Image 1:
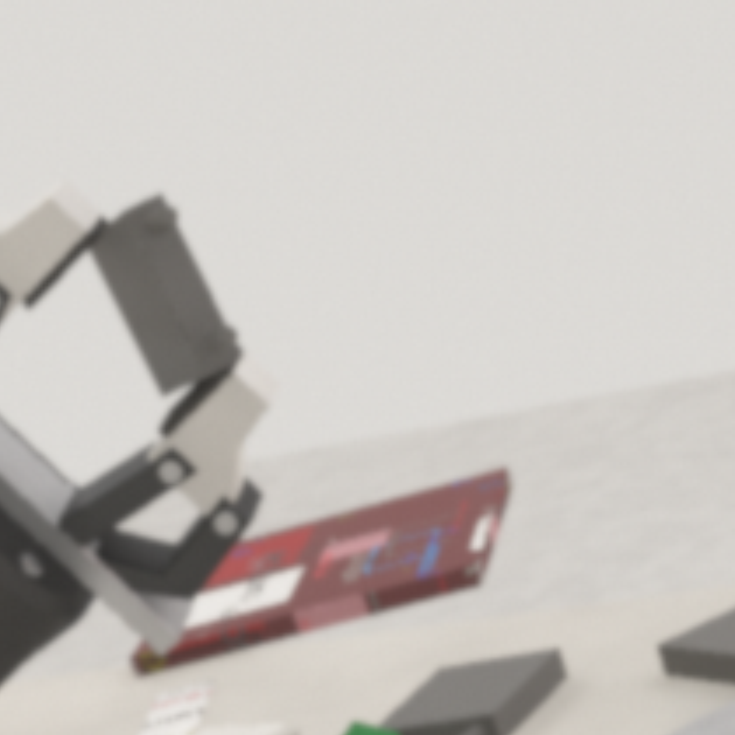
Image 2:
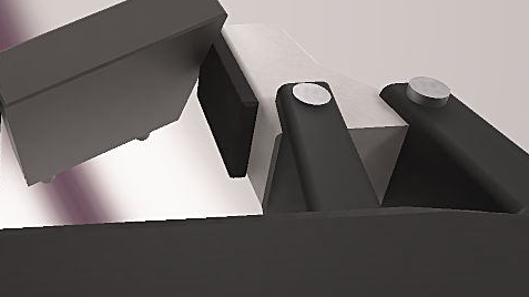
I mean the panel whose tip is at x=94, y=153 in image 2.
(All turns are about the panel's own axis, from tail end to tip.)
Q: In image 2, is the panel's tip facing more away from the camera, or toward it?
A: Away
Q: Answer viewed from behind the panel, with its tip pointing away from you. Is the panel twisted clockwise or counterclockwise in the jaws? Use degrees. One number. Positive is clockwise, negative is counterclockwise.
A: -20.7
